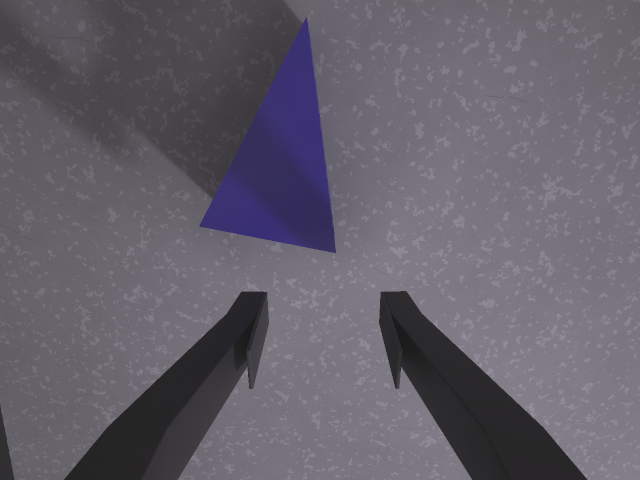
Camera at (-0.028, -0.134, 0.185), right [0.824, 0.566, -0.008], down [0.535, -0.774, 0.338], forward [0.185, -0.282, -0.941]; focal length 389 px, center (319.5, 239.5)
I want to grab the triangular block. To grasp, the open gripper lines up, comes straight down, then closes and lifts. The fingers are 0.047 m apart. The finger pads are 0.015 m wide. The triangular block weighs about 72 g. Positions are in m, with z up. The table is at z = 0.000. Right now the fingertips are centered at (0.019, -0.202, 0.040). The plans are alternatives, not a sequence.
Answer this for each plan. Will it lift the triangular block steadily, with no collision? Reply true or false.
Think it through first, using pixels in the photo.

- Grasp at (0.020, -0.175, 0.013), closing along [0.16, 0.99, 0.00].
Open fingertips: (324, 272) and (396, 204)
Their height above the table: 0.013 m
Way in: clear.
Between the pads: nothing. They close 0.002 m to the side of it.
Answer: false

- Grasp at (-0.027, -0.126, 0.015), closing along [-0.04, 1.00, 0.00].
Open fingertips: (306, 135) and (369, 29)
Their height above the table: 0.015 m
Way in: a finger hits the triangular block at (287, 129).
Answer: false

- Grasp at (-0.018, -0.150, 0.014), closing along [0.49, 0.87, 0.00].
Open fingertips: (272, 170) and (371, 121)
Their height above the table: 0.014 m
Way in: a finger hits the triangular block at (256, 162).
Answer: false
